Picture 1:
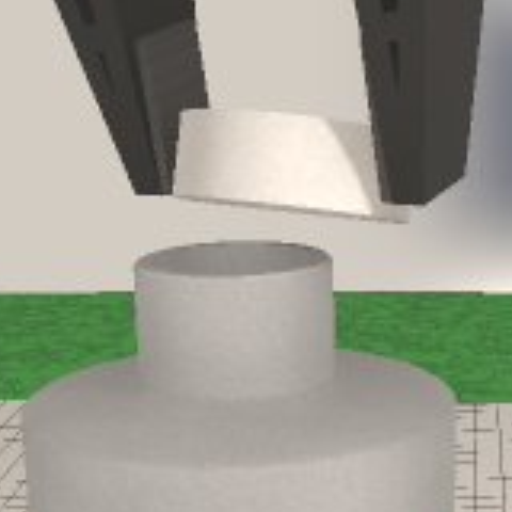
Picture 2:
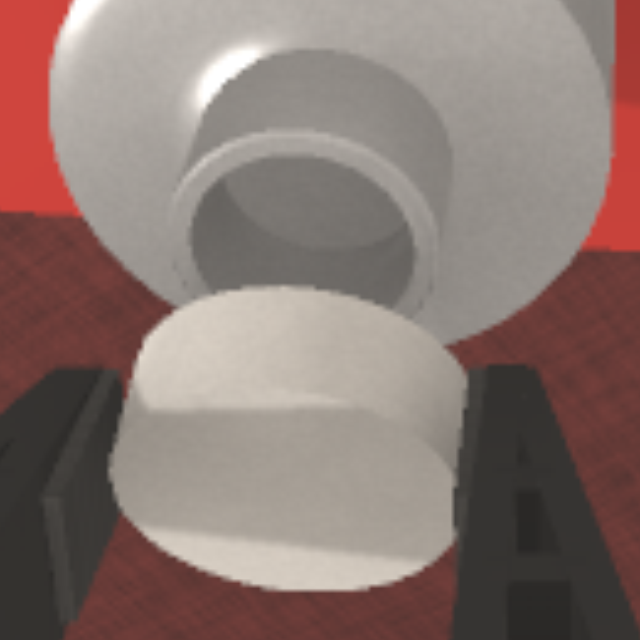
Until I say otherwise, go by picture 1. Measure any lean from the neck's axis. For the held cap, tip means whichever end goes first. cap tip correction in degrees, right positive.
8
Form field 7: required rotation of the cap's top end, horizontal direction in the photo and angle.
Left, 8°
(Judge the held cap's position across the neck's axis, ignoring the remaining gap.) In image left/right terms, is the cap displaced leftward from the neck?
No
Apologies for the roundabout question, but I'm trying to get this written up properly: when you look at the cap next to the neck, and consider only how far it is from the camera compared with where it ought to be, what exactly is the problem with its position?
It's too far from the camera
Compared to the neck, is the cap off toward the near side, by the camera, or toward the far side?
Toward the far side, 11.2 mm.
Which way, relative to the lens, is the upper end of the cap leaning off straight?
Away from the lens
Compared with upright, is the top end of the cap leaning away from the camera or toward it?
away
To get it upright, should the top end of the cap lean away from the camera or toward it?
toward
